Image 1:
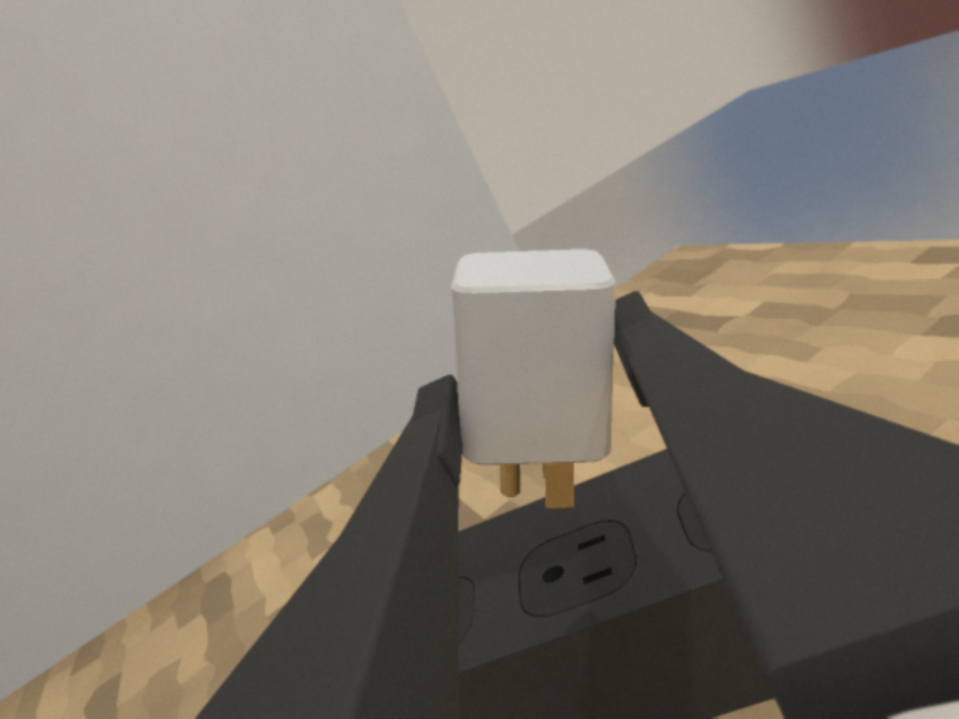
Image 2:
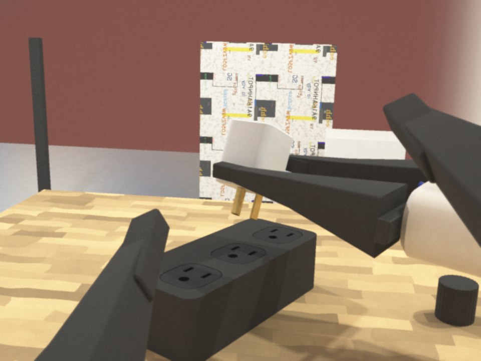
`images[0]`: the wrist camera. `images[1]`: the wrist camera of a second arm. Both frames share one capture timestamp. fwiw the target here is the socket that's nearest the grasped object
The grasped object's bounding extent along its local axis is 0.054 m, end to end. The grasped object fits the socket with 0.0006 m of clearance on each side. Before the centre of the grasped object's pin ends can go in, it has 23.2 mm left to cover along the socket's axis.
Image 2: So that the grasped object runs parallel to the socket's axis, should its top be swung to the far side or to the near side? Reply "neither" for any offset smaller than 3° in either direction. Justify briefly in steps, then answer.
If it were straight, the grasped object would be seen about 72° from end-on
It's seen about 92° from end-on
Its top leans 92 - 72 = 20° to the far side, so its tip points to the near side
Final answer: near side
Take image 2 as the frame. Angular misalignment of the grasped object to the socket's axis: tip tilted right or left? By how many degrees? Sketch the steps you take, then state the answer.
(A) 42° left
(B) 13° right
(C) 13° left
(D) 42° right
Tip at (239, 215)
50 mm back along its center line: (261, 134)
If it were straight, that would be at (241, 131)
The difference has a component of 20.0 px right
At about 1.72 px/mm, that's 20.0 / 1.72 = 11.6 mm
Its top leans asin(11.6 / 50) = 13° that way, so its tip points left
Final answer: C
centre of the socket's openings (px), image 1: (574, 565)
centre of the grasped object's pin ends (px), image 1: (535, 492)
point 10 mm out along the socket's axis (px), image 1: (558, 535)
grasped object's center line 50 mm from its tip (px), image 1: (531, 285)
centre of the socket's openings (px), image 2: (238, 253)
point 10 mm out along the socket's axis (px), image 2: (239, 237)
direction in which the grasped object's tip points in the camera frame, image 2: [-0.26, 0.96, -0.10]
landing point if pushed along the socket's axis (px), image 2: (238, 252)
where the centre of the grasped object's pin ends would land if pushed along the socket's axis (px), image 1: (575, 565)
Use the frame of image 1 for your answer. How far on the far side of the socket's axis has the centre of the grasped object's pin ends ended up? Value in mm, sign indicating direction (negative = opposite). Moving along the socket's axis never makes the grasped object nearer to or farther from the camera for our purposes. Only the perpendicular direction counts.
0.0
